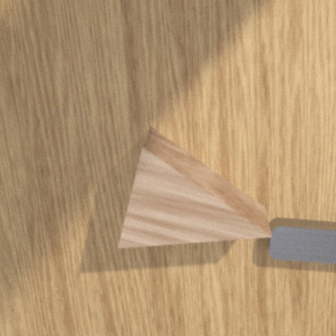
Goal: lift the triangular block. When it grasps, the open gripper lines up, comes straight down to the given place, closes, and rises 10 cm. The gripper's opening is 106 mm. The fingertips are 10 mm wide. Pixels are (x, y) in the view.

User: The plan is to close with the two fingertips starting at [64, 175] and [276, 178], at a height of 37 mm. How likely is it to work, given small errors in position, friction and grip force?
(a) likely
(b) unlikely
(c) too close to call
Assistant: c
